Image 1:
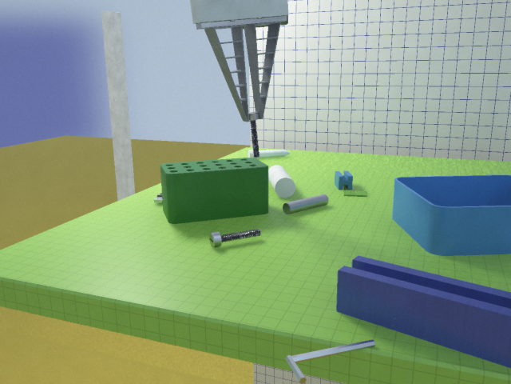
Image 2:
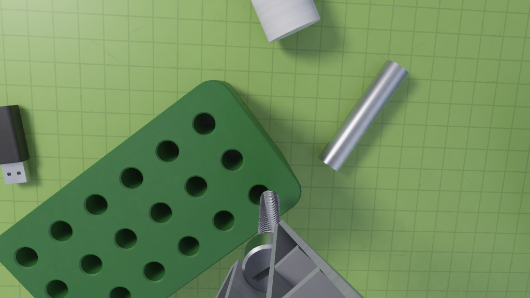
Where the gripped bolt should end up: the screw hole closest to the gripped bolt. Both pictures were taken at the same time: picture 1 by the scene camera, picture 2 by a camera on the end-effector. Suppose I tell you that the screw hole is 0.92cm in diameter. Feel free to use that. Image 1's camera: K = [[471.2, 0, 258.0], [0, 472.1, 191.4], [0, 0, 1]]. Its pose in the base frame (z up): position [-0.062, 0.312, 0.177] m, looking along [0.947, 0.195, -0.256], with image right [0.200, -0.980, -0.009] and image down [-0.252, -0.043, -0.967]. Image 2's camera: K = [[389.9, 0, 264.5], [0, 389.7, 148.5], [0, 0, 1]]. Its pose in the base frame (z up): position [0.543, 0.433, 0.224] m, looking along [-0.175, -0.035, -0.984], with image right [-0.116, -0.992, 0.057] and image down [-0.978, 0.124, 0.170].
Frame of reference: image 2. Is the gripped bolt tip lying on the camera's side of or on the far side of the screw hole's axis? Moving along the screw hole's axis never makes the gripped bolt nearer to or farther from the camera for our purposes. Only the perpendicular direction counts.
camera's side
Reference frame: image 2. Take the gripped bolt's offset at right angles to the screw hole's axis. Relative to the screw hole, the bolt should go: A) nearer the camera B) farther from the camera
B
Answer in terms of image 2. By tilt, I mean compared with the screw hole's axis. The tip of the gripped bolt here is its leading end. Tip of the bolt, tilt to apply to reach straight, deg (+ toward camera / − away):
-3.6°
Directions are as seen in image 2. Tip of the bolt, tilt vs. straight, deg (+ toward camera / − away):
3.6°
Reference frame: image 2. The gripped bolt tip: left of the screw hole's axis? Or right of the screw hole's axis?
right
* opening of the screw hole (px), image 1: (253, 165)
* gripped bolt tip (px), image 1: (256, 156)
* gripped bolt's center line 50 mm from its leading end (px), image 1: (252, 116)
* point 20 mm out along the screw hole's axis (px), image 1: (253, 149)
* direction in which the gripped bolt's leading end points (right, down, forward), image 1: [0.10, 0.95, 0.30]
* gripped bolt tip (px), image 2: (269, 198)
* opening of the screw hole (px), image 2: (259, 195)
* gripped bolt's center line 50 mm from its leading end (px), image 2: (269, 263)
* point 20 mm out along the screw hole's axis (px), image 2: (261, 210)
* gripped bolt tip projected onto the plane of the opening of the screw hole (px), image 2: (268, 191)
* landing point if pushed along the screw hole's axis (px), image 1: (256, 165)
